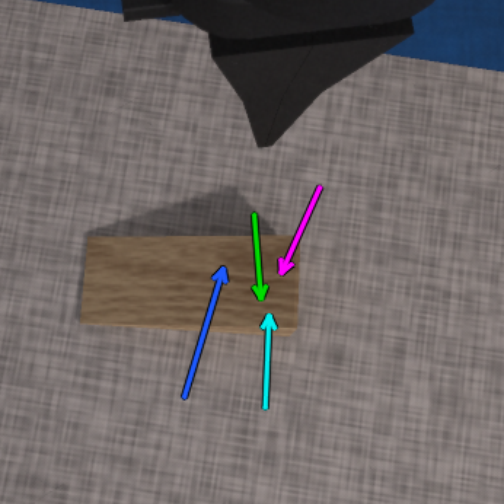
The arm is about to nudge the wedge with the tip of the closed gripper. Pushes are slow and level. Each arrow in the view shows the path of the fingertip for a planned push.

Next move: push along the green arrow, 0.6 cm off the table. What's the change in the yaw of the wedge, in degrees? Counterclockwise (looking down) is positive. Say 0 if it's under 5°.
-28
